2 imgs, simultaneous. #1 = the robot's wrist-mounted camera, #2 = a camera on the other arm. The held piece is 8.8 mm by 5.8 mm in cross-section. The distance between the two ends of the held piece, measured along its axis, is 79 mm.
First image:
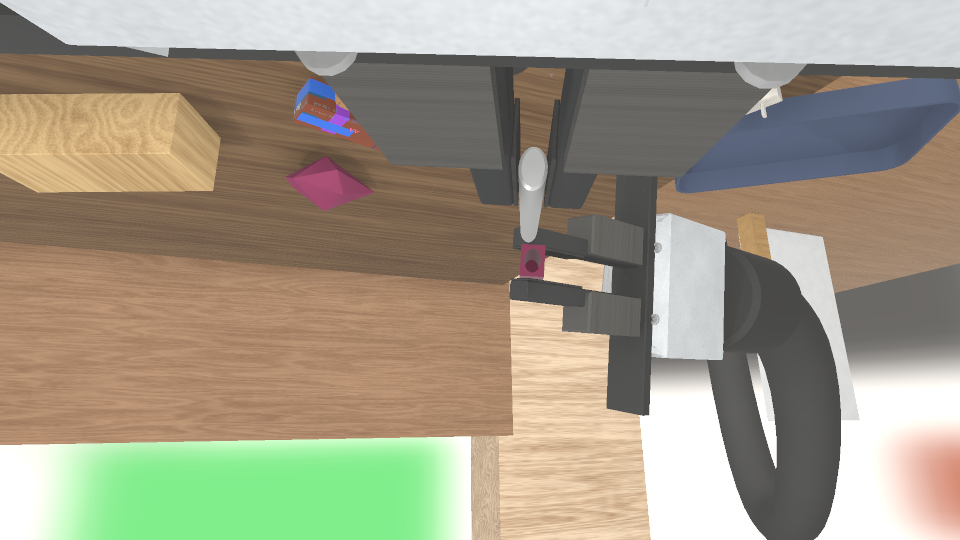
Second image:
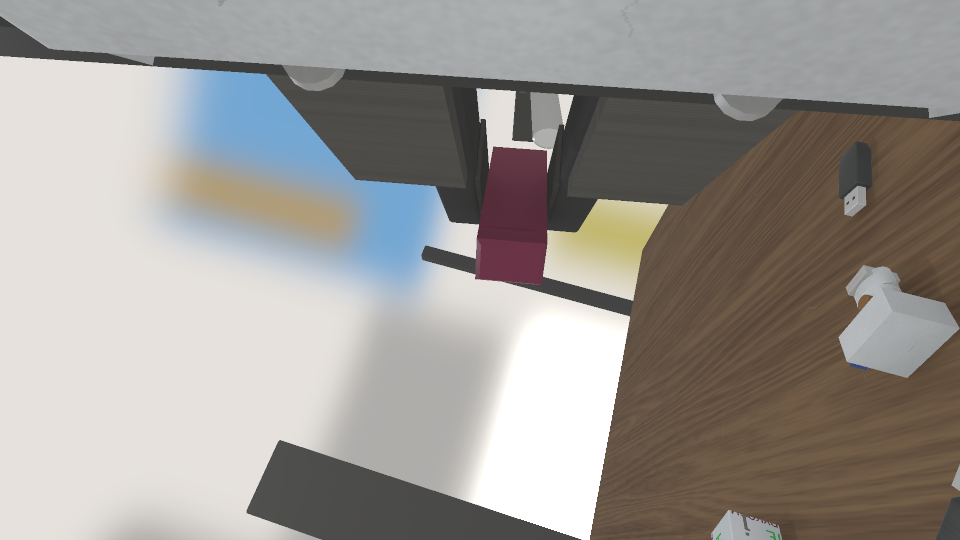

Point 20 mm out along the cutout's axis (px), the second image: x=521, y=132
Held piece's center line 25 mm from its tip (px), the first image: x=529, y=216

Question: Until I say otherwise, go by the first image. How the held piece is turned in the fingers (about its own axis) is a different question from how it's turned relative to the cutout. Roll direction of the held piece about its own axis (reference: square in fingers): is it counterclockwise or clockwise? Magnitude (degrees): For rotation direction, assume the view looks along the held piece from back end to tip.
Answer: 0°
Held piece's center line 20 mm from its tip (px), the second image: x=546, y=111
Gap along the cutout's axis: 21.4 mm
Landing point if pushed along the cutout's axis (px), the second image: x=549, y=177
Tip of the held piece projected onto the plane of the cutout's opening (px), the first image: x=528, y=240

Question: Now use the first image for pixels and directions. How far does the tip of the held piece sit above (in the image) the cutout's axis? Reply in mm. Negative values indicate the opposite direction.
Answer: 7.7

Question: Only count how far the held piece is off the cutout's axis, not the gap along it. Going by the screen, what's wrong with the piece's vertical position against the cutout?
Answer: It's high

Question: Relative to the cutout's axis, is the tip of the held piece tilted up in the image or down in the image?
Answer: Up

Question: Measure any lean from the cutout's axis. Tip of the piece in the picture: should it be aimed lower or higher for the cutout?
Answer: lower
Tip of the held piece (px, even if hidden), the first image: x=528, y=229

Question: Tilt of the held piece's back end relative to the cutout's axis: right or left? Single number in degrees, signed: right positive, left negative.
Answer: 0
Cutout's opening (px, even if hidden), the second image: x=518, y=166
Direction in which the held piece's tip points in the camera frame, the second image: [-0.06, 0.61, -0.79]
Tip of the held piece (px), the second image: x=549, y=139
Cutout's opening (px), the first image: x=532, y=260
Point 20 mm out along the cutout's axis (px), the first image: x=533, y=252
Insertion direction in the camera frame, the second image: [-0.10, 0.61, -0.79]

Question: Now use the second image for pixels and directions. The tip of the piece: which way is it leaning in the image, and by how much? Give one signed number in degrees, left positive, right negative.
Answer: -2°

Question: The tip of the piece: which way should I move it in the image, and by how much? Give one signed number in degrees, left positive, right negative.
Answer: 2°
